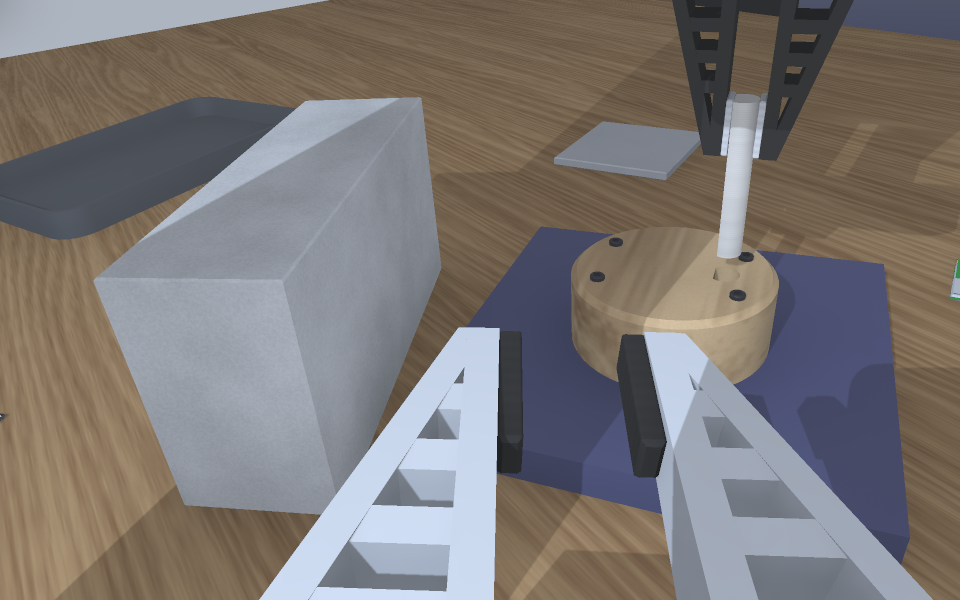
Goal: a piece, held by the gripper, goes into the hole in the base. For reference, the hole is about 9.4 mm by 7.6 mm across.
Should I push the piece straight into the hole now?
Yes. It's lined up and straight, so push it straight in.
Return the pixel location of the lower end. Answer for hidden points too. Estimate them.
(726, 251)
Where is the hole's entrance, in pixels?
(723, 274)
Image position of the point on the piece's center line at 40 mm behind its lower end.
(741, 123)
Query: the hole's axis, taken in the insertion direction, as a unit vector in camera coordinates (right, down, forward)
[0.08, 0.85, 0.52]
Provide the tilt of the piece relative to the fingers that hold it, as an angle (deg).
5°
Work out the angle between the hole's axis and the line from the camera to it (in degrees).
61°
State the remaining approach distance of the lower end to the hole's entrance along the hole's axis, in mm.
8 mm
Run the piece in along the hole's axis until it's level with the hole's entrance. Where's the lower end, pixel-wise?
(723, 274)
